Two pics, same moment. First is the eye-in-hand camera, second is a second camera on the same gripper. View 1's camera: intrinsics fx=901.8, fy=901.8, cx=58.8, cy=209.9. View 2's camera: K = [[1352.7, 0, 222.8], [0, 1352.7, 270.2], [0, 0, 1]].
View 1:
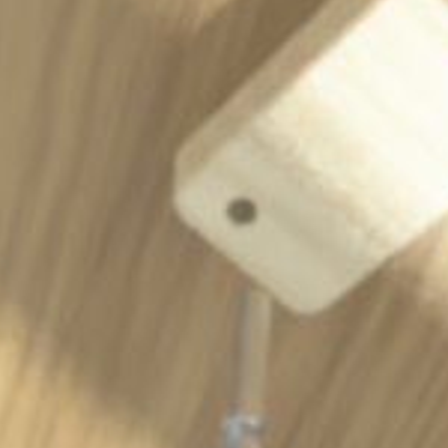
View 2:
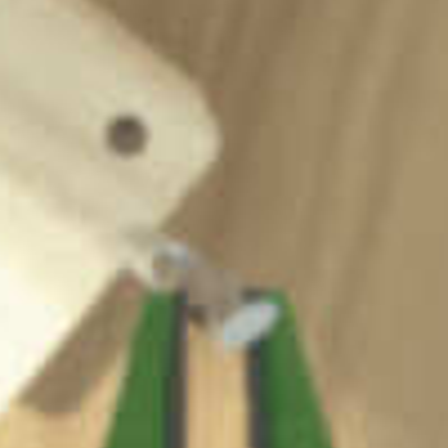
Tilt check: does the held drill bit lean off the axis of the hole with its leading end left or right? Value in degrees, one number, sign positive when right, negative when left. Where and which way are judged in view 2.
-7
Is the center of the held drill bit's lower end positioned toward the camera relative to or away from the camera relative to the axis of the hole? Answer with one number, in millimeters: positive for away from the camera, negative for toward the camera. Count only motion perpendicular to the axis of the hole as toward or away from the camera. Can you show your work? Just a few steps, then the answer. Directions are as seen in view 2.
View 2: leading end at (141, 246), hole at (126, 136)
View 1: leading end at (254, 298), hole at (241, 212)
Let g be the gap along the axis, d the offset away from view 2's camera, and s the offset to the right in view 2
s ≈ -0.3 mm
In view 2 it looks 14.0 mm out along the axis: 0.25 g + 0.97 d = 14.0
In view 1 it looks 14.9 mm out along the axis: 0.44 g - 0.89 d - 0.05 s = 14.9
Solving: g = 41.4 mm, d = 3.8 mm
Final answer: 3.8
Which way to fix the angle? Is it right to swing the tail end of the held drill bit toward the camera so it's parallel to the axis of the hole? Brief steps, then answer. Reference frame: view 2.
Leading end at (141, 246)
50 mm back along its center line: (216, 302)
If it were straight, that would be at (168, 423)
The difference has a component of 105.1 px toward the camera
At about 9.9 px/mm, that's 105.1 / 9.9 = 10.6 mm
Its tail end leans asin(10.6 / 50) = 12° that way, so its leading end points away from the camera
Final answer: no
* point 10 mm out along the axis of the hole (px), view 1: (244, 234)
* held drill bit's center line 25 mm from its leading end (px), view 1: (244, 413)
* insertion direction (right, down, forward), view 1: [0.13, -0.44, 0.89]
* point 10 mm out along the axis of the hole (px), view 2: (129, 153)
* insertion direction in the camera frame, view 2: [-0.11, -0.34, 0.93]
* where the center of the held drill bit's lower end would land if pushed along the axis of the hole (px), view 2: (127, 160)
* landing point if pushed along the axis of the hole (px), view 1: (242, 196)
